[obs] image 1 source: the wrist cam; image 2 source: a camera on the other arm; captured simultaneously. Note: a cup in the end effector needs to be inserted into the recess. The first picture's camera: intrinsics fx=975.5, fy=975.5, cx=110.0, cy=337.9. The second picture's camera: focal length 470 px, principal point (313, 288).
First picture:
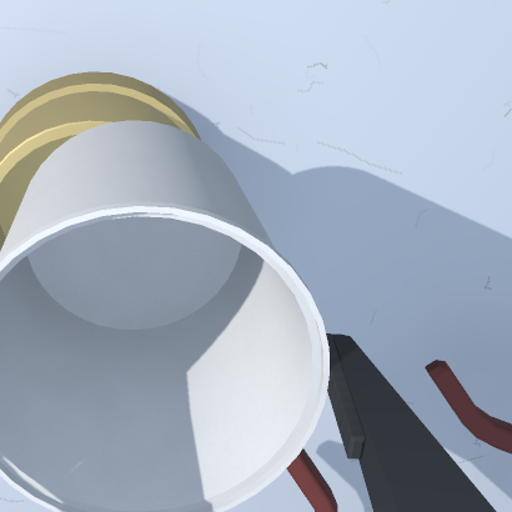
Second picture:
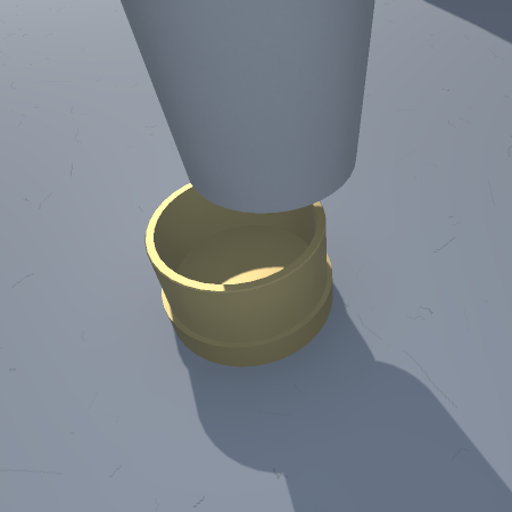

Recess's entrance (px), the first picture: (94, 239)
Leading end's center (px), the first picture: (133, 231)
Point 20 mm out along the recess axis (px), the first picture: (93, 273)
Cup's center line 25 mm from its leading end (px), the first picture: (135, 279)
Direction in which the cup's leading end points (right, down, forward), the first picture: [0.00, -0.49, 0.87]
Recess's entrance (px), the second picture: (235, 222)
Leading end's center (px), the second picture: (271, 157)
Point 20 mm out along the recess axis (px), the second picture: (225, 173)
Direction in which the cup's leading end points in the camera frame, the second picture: [0.04, 0.65, 0.76]
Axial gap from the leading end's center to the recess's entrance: 2.26 cm
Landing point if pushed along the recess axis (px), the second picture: (278, 214)
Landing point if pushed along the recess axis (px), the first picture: (131, 196)
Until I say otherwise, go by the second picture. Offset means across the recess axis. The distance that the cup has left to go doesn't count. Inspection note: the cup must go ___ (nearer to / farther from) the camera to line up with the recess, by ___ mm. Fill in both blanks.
Nearer to, 1.1 mm
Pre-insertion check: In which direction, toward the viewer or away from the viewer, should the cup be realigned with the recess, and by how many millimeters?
Toward the viewer, 1.1 mm
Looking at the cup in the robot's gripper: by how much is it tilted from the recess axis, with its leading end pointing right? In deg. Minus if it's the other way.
0.0
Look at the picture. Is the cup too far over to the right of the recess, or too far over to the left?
right
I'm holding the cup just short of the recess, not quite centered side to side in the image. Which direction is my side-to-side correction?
Leftward.
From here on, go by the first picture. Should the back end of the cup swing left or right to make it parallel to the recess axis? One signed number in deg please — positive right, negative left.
0.0
